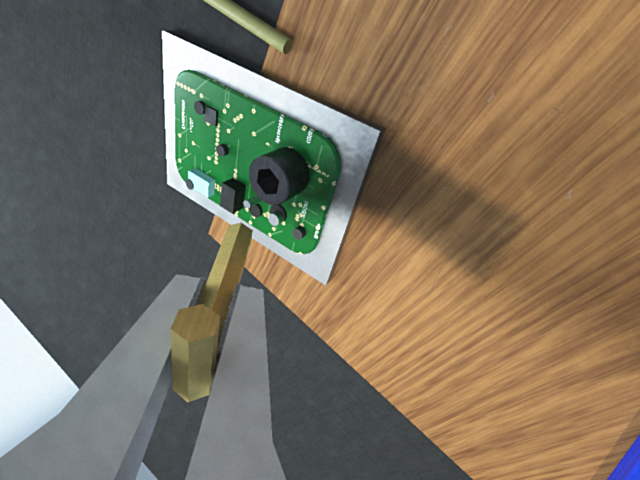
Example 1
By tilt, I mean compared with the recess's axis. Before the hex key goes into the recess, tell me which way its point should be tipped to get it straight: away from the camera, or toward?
Toward
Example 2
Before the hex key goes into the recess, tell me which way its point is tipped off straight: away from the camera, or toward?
Away
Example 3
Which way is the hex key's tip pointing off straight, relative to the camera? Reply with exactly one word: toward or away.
away
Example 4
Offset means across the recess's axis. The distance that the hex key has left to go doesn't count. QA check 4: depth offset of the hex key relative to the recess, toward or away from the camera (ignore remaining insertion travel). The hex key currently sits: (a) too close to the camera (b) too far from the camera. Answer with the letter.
b
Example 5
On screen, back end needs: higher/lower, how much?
Higher, 23°
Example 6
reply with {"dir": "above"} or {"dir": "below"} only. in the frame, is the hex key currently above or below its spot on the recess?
{"dir": "below"}
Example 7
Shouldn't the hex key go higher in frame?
Yes
